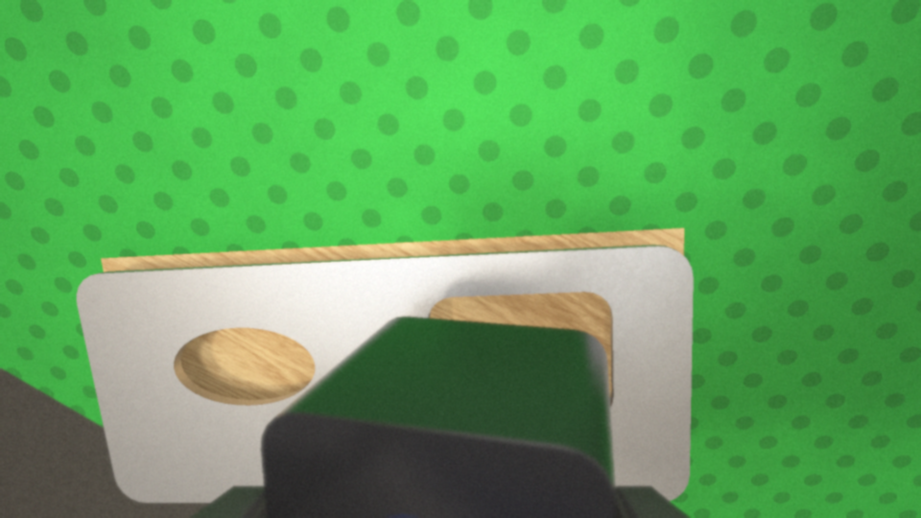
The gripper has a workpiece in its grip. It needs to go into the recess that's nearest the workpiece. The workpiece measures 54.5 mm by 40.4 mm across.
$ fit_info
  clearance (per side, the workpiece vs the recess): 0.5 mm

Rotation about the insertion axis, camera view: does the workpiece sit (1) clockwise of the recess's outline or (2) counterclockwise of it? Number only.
1
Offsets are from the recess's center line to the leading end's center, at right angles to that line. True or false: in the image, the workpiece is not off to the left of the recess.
False
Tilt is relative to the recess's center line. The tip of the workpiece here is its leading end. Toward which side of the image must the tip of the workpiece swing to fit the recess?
Left
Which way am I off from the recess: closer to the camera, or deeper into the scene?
Closer to the camera.
